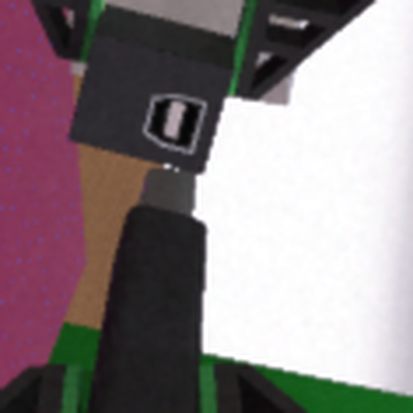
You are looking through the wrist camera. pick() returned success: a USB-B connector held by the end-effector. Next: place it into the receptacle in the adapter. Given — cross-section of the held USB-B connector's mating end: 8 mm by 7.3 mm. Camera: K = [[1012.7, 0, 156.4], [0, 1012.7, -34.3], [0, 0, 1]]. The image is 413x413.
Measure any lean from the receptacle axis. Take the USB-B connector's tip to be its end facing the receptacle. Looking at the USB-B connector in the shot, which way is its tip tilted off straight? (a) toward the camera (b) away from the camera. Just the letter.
a

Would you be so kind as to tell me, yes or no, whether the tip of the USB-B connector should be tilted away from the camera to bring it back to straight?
Yes

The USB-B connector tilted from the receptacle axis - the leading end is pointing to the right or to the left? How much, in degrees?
0 degrees

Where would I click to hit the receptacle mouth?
(173, 121)

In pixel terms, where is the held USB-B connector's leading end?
(167, 188)

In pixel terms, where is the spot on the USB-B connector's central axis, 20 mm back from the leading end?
(155, 285)

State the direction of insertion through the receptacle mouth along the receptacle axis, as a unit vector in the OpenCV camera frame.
[0.07, -0.25, 0.97]

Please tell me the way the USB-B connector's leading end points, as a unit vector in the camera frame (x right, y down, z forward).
[0.09, -0.44, 0.90]

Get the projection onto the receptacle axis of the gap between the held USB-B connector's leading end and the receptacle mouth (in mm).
25.2

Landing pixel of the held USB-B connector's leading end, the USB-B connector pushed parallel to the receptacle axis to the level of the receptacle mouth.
(175, 121)

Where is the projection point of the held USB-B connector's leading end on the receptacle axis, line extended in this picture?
(165, 188)
